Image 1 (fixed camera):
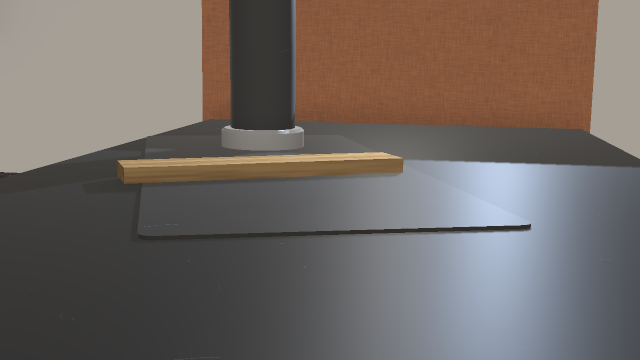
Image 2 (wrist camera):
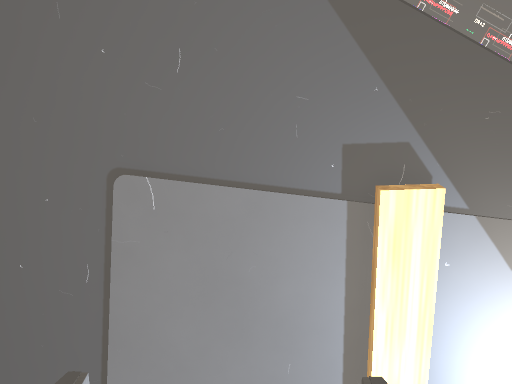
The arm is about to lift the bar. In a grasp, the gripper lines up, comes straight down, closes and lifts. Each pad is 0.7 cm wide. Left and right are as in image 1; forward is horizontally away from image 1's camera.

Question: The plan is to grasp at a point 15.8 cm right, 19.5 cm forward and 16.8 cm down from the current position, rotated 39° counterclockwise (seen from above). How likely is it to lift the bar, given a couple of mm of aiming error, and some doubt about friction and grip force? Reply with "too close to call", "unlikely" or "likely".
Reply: unlikely
